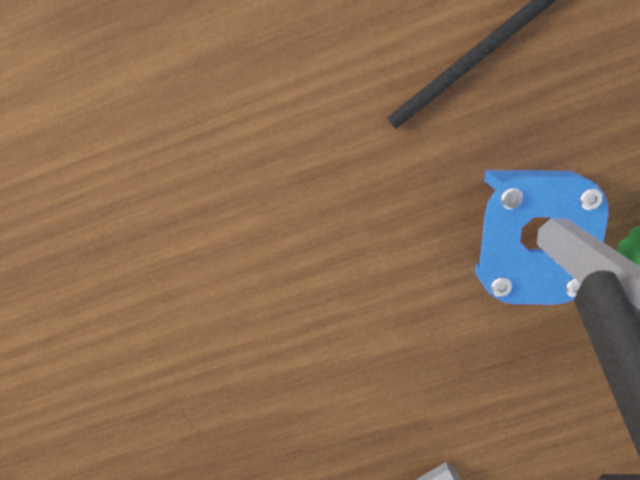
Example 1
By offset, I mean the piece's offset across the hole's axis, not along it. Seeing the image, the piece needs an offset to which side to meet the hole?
The right
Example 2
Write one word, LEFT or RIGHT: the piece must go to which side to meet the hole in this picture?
RIGHT
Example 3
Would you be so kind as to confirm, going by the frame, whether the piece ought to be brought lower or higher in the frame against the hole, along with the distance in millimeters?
Lower, 4 mm
